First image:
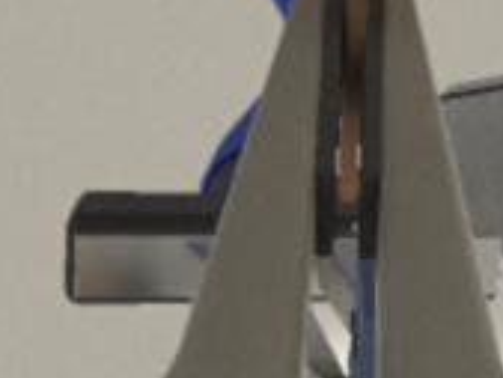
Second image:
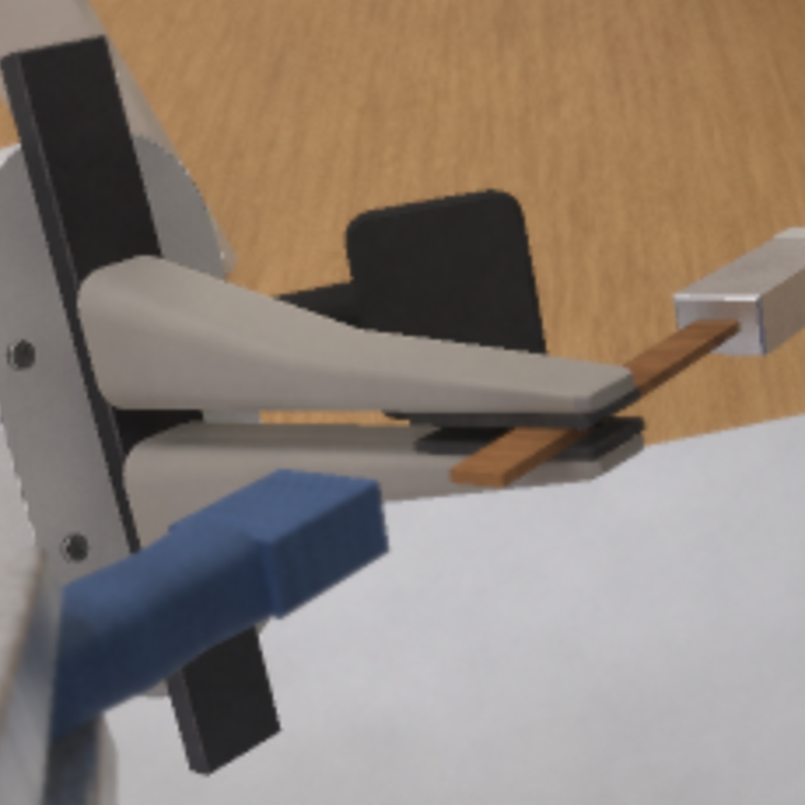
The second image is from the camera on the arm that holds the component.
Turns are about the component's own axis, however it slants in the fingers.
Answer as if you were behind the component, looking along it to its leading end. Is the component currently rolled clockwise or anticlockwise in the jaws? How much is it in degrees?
2° anticlockwise
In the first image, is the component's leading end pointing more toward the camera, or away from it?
toward
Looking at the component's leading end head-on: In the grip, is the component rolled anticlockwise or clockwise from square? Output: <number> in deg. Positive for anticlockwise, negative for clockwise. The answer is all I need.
-2
